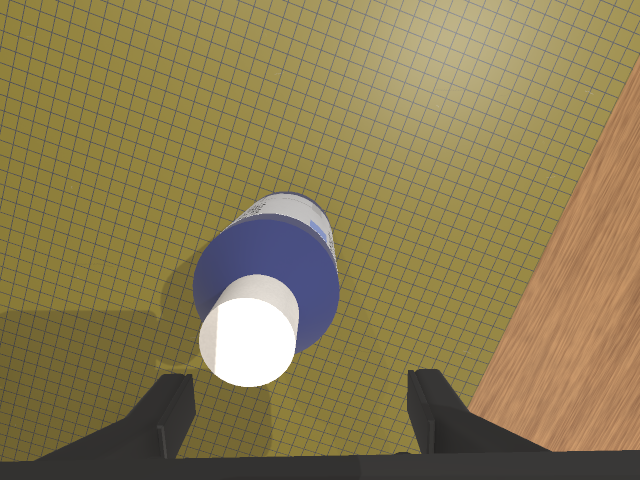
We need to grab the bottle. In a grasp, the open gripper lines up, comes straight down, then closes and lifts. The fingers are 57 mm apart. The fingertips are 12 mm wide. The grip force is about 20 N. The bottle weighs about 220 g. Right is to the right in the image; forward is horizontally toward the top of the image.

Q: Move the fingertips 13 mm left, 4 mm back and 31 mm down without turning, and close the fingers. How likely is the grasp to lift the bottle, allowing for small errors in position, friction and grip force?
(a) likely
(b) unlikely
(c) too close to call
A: c

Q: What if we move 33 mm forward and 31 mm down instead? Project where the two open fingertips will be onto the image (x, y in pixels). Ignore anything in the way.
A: [215, 248] and [392, 245]

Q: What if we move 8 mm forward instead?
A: [192, 365] and [408, 360]

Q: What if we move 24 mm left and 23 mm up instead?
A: [52, 453] and [315, 448]

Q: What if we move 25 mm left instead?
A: [102, 393] and [314, 389]

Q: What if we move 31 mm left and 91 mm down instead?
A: [183, 285] and [303, 283]

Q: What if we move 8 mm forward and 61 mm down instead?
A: [236, 291] and [377, 288]

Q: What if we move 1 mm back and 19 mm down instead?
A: [212, 361] and [394, 358]
